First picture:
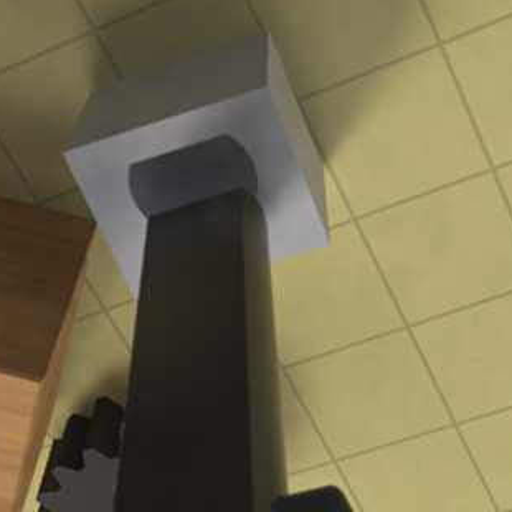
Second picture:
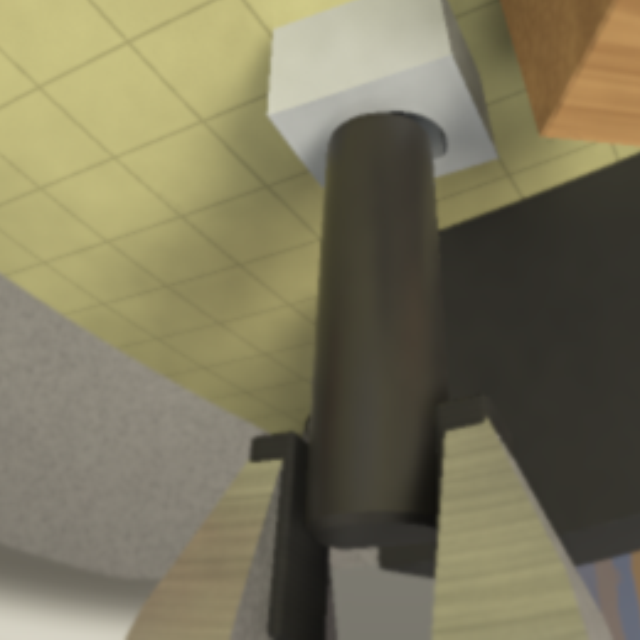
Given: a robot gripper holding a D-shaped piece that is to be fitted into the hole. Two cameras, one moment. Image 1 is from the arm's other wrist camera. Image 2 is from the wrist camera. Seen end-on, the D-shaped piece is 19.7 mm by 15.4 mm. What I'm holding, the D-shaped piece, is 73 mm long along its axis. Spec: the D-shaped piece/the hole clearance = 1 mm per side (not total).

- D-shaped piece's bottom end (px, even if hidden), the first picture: [207, 224]
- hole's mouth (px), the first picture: [192, 182]
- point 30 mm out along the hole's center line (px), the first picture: [172, 297]
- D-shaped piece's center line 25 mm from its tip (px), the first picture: [205, 334]
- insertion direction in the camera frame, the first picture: [0.06, -0.36, 0.93]
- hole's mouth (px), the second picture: [392, 149]
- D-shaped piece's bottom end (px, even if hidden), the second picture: [379, 146]
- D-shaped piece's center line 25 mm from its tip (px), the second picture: [379, 254]
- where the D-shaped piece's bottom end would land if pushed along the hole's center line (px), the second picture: [378, 131]
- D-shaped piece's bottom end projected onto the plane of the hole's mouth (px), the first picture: [208, 211]
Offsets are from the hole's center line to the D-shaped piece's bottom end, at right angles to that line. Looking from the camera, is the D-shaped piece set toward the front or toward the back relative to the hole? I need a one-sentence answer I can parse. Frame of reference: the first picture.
It is set toward the back.
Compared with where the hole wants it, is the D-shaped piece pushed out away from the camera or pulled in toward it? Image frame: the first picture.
Pushed out
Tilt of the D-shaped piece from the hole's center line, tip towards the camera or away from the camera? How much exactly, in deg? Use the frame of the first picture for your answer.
2.8° towards
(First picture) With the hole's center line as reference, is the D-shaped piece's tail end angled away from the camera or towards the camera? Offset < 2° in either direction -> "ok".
away
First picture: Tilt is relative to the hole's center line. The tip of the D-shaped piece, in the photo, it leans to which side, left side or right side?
left
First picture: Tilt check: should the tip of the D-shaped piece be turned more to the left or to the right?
right
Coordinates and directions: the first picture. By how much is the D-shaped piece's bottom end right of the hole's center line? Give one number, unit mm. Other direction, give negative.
3.4
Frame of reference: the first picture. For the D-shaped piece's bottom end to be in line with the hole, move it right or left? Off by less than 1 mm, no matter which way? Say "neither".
left
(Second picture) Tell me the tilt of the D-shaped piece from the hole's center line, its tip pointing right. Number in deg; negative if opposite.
3.4
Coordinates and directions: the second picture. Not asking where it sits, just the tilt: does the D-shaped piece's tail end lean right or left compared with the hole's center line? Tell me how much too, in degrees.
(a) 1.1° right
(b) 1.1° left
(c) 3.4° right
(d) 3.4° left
d
